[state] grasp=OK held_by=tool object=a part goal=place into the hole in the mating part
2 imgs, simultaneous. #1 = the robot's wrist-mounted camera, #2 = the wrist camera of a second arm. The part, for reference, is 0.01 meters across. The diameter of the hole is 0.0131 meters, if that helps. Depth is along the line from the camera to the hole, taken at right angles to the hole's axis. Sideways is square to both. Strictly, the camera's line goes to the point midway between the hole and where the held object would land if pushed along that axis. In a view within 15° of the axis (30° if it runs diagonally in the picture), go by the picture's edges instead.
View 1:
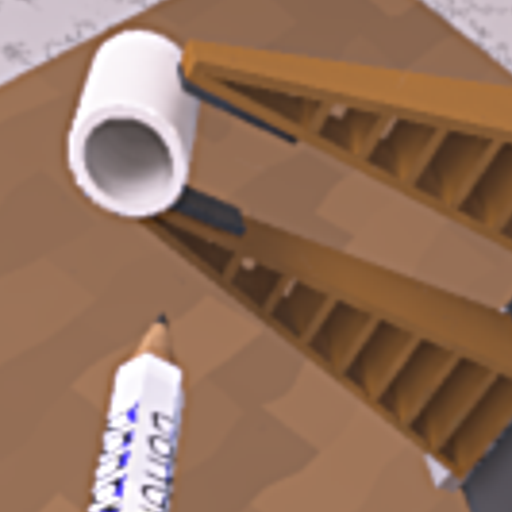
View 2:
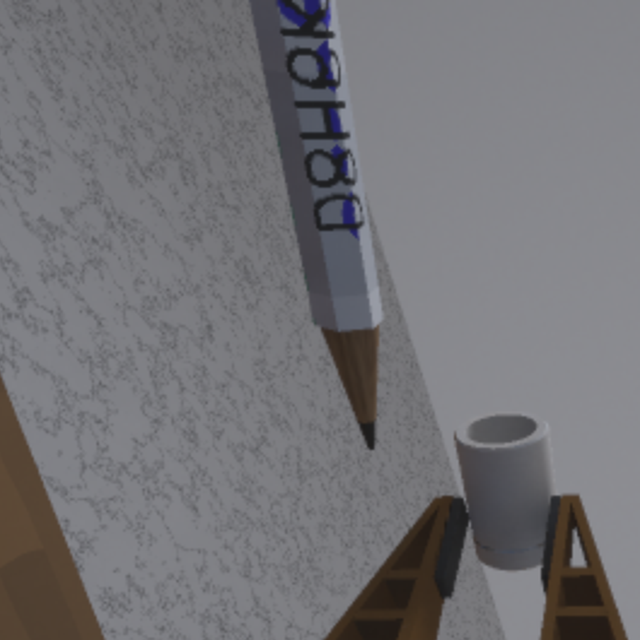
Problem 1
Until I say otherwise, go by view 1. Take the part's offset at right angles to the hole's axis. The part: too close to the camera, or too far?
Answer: Too far
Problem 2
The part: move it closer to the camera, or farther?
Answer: Closer
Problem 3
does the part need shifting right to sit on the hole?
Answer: no
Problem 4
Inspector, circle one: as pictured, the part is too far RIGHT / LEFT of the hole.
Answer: Right
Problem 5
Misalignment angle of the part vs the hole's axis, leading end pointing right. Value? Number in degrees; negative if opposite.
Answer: 0
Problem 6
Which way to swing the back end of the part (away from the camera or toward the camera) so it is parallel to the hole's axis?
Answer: away
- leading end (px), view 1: (162, 316)
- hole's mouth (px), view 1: (128, 161)
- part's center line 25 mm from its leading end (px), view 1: (149, 398)
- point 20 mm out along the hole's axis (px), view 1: (112, 228)
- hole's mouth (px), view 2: (501, 428)
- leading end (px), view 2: (371, 448)
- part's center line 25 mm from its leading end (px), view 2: (344, 295)
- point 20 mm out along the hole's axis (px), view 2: (484, 319)
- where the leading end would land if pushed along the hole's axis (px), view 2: (375, 465)
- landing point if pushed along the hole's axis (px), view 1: (164, 306)
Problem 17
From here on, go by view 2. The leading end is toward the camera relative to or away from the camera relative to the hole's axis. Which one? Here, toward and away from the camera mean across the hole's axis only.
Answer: toward
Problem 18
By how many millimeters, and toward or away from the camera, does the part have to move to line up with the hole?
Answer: 7.9 mm away from the camera.
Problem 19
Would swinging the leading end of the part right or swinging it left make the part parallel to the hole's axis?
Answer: right
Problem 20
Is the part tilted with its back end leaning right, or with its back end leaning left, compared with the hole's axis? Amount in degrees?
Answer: 4° right
